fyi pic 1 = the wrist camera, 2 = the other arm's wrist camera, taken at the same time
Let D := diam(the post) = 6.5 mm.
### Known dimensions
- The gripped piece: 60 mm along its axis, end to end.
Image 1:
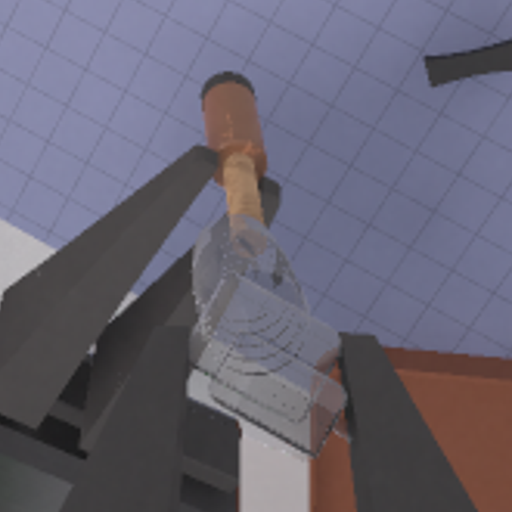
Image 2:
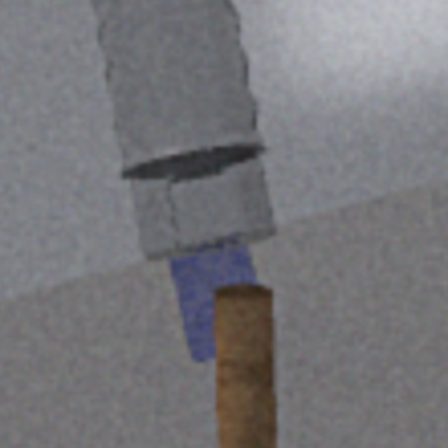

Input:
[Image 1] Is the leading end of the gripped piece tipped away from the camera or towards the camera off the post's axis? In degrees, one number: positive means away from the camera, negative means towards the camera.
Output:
21

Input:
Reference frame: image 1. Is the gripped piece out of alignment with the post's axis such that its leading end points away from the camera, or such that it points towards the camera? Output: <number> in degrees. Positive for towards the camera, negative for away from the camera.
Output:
-21

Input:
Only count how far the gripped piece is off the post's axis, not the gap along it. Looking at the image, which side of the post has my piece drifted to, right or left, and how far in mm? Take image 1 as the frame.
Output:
Left, 3.0 mm

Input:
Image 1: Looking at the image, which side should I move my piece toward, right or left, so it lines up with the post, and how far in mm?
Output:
Right, 3.0 mm

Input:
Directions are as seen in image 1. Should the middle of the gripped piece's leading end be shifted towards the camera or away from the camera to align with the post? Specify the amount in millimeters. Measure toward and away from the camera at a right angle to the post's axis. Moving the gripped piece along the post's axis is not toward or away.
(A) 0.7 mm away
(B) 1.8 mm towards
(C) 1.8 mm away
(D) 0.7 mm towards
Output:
C
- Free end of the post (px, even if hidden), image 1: [249, 243]
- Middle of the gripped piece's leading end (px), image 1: [234, 254]
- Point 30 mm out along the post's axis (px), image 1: [268, 366]
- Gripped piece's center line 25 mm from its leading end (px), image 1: [250, 305]
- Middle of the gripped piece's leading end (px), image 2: [210, 247]
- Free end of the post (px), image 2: [243, 291]
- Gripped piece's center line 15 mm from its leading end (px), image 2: [184, 113]
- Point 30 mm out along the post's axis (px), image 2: [235, 17]
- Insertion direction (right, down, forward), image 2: [0.03, 1.00, 0.01]
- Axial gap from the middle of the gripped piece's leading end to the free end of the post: 5.0 mm
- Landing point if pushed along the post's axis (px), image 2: [211, 292]
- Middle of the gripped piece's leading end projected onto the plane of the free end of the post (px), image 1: [232, 237]

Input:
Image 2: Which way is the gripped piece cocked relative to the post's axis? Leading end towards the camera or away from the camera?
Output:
Towards

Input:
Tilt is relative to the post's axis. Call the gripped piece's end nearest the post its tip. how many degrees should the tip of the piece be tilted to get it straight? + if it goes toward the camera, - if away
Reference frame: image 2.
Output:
-19°

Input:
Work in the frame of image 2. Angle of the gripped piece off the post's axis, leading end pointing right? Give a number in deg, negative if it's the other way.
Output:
10

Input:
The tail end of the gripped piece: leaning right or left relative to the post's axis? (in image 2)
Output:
Left
